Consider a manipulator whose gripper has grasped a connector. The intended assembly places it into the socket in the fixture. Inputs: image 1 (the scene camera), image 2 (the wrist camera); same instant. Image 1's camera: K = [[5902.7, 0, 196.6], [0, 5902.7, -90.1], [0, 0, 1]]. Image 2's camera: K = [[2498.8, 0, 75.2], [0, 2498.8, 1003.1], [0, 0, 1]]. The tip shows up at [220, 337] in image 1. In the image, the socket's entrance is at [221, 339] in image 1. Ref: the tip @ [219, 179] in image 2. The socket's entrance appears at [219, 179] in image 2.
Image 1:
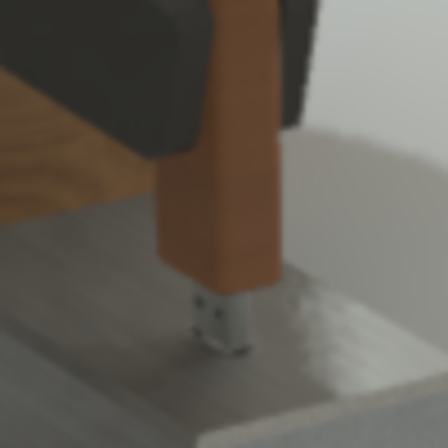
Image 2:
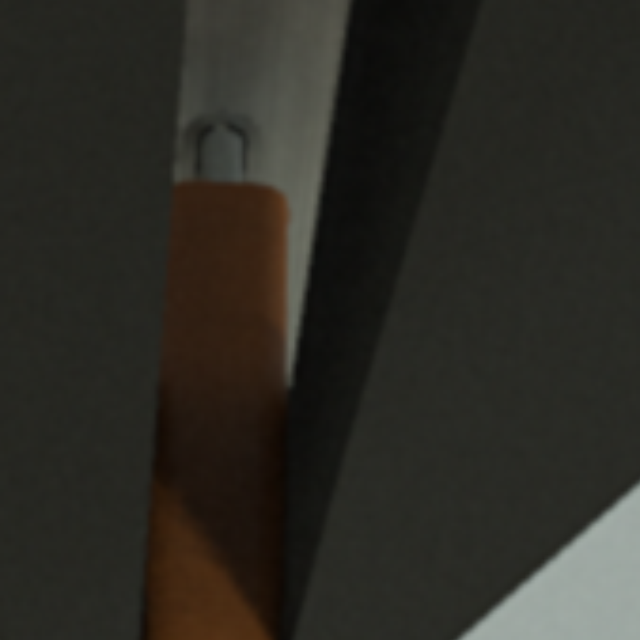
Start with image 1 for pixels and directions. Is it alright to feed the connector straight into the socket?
Yes. It's lined up and straight, so guide it straight in.
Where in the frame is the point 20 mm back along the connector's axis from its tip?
[217, 143]
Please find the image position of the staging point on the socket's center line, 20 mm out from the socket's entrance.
[217, 145]
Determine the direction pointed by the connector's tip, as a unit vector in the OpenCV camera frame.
[0.02, 0.95, 0.31]
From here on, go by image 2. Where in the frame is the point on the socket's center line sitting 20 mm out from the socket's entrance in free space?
[213, 426]
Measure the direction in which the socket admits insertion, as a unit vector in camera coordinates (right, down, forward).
[0.05, -0.87, 0.48]
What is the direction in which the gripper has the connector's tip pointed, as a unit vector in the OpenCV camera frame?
[0.05, -0.87, 0.48]
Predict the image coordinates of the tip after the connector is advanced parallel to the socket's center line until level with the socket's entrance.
[219, 177]
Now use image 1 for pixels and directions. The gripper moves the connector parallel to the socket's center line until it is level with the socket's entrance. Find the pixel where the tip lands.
[220, 338]
